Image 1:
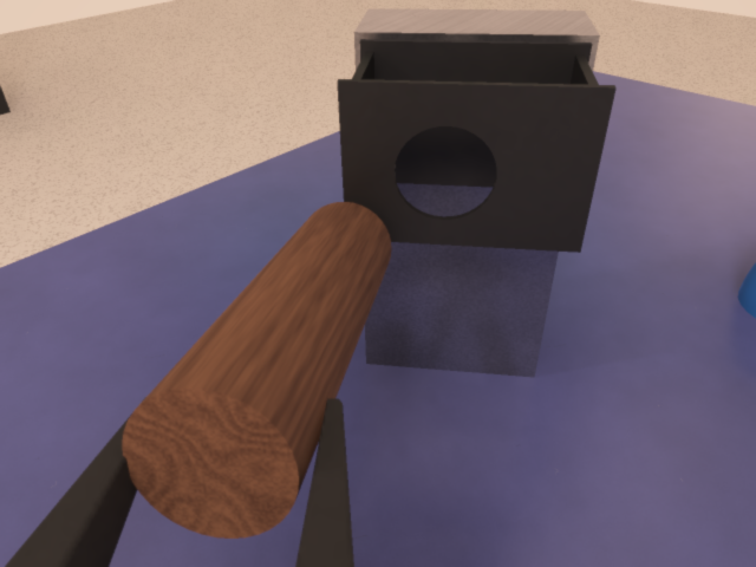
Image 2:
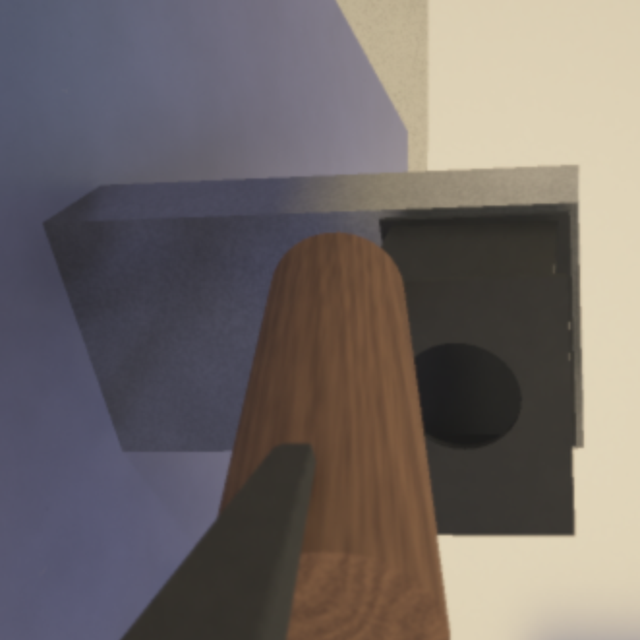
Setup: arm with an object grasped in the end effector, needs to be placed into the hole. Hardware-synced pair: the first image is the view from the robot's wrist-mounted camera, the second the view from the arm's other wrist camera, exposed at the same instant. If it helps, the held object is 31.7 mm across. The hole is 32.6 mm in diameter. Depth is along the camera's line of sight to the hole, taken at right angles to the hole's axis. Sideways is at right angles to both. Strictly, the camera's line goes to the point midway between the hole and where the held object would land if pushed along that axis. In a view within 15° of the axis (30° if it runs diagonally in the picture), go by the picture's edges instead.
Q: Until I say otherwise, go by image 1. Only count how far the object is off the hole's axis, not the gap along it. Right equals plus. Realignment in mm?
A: 26.9 mm

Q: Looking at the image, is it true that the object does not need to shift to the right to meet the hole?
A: No

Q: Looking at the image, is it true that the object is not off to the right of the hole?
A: Yes

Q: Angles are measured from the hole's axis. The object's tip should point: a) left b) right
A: a

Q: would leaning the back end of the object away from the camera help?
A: yes

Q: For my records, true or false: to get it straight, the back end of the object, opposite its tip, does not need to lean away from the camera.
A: False

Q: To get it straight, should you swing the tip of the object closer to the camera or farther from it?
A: closer

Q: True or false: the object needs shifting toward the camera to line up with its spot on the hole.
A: True

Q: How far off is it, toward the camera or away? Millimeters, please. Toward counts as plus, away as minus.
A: -31.6 mm

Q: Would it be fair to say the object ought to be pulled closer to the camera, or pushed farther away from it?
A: pulled
